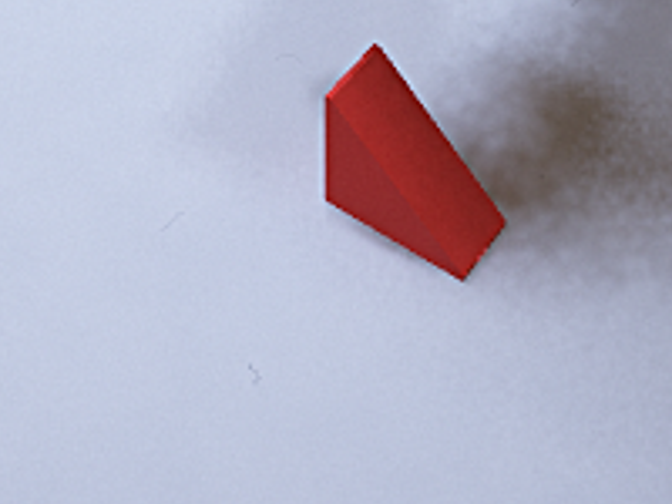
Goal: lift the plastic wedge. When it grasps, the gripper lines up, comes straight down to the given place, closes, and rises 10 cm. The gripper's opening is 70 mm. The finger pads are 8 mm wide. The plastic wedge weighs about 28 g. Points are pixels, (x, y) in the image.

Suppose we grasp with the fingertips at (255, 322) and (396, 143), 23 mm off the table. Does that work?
No.
